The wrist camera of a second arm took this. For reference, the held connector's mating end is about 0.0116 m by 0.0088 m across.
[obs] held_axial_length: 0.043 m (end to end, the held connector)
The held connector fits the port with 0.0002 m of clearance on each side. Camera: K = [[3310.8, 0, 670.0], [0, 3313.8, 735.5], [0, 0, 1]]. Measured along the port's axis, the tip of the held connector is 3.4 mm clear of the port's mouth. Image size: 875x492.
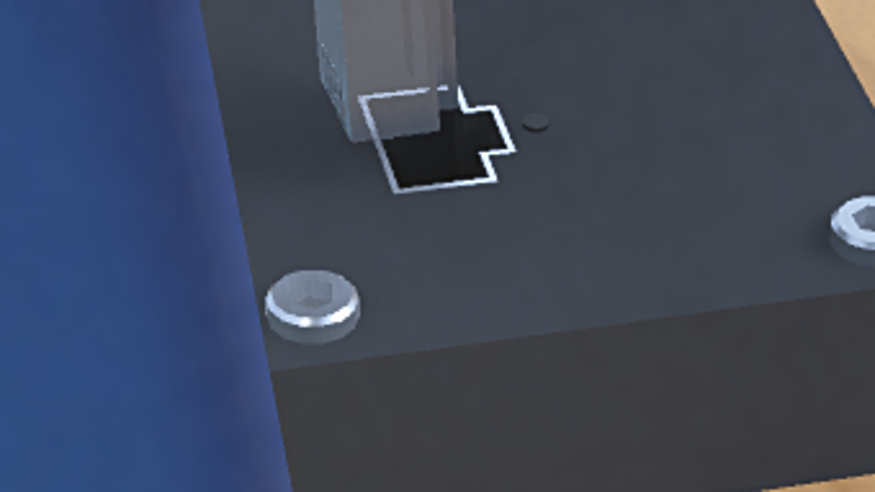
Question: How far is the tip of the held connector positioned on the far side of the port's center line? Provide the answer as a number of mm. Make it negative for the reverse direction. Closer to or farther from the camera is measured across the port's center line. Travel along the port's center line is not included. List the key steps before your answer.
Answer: Tip at (379, 106), port at (426, 138)
Gap along the axis ≈ 3.4 mm
Pushed straight in, it lands at (380, 144)
Its miss has a component of 5.9 px closer to the camera
Scale that way ≈ 7.69 px/mm
Offset = 5.9 / 7.69 = 0.8 mm
Answer: -0.8
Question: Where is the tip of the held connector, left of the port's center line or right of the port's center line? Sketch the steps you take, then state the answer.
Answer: Tip at (379, 106), port at (426, 138)
Gap along the axis ≈ 3.4 mm
Pushed straight in, it lands at (380, 144)
Its miss has a component of 46.7 px left
Scale that way ≈ 13.31 px/mm
Offset = 46.7 / 13.31 = 3.5 mm
Answer: Left
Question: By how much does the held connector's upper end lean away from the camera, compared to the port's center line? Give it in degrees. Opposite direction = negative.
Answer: +9
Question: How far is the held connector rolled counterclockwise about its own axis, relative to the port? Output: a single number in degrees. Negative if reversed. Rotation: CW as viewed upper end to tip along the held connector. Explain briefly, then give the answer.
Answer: Across its tip, its midline runs from (321, 114) to (436, 98)
Matched to the port, that would run from (321, 114) to (437, 99)
So it's rolled about 0°
Answer: 0
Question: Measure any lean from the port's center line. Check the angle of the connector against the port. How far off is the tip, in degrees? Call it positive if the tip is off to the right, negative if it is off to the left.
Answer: +3°
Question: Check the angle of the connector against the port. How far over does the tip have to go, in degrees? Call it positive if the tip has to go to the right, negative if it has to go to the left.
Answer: -3°
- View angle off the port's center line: 55°
